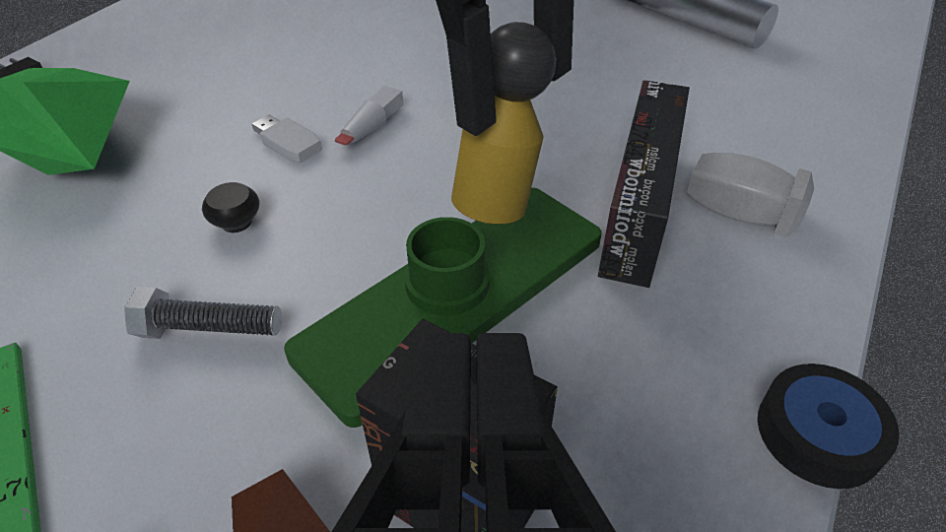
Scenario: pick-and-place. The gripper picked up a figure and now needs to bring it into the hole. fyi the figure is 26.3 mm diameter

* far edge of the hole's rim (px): (445, 220)
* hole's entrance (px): (445, 243)
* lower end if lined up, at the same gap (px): (443, 183)
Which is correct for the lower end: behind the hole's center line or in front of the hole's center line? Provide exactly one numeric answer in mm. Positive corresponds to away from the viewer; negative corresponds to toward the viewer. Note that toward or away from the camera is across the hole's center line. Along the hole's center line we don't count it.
-11.8
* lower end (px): (488, 204)
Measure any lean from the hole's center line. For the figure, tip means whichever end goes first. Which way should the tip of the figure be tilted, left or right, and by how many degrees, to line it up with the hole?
Right, 10 degrees
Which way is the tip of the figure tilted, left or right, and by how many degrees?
Left, 10 degrees
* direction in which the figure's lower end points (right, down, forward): [-0.16, 0.80, 0.57]
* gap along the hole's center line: 30.0 mm
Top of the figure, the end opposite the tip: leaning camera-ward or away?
Away
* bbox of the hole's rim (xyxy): [411, 220, 479, 267]
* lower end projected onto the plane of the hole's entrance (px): (487, 264)
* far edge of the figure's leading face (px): (486, 186)
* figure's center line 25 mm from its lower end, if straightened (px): (489, 145)
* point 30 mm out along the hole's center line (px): (442, 183)
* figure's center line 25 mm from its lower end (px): (501, 138)
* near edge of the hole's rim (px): (445, 268)
